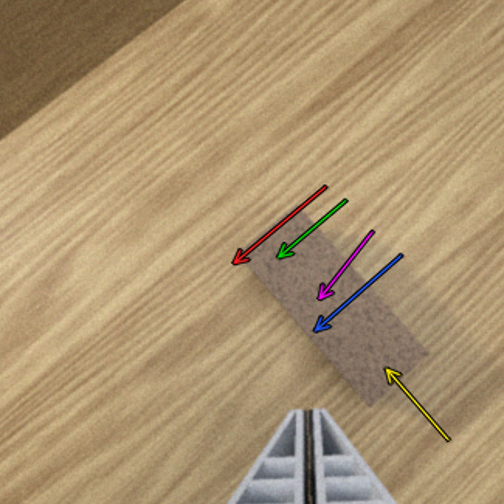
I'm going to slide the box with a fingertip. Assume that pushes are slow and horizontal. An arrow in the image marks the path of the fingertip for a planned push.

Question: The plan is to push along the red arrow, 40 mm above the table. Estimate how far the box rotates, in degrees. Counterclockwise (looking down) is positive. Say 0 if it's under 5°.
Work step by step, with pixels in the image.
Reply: The push goes from [325, 187] to [234, 262].
In the image, it goes mostly left.
The center of mass is at [330, 306].
The push's line passes above the center of mass.
Pushing left, above the center of mass, turns it counterclockwise.
Answer: 42
